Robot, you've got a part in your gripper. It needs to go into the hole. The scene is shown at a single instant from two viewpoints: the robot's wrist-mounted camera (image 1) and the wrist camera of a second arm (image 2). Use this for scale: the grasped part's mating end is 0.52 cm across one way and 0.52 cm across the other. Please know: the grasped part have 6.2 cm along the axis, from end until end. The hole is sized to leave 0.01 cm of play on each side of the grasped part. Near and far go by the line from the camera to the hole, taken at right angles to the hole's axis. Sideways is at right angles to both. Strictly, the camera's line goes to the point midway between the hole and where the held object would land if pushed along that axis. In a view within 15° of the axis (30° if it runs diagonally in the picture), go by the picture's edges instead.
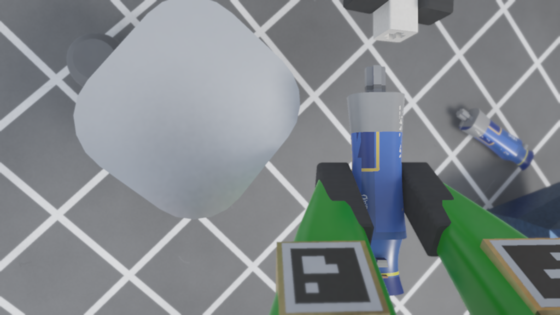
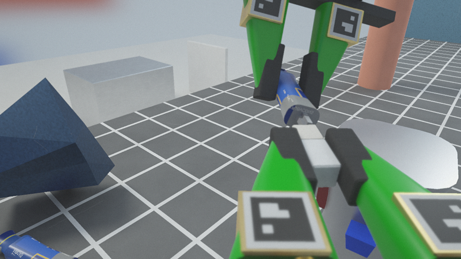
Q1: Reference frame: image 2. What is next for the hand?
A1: Turn the part 15.9° clockwise, as seen from its rear end. Shift the part 3.1 mm left and 4.5 mm closer to the camera. Then push it straight in.
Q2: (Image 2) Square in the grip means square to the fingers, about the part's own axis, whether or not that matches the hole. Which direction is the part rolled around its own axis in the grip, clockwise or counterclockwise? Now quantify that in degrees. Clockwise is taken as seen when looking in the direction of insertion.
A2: counterclockwise, 2.9°
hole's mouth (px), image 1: (394, 35)
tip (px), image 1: (374, 67)
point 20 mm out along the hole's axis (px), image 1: (394, 107)
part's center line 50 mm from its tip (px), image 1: (377, 247)
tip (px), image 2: (307, 127)
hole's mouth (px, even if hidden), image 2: (302, 135)
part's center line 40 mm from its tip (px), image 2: (284, 86)
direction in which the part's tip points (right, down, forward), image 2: [0.08, 0.54, -0.84]
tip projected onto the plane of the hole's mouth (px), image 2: (314, 139)
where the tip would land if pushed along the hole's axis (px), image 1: (374, 36)
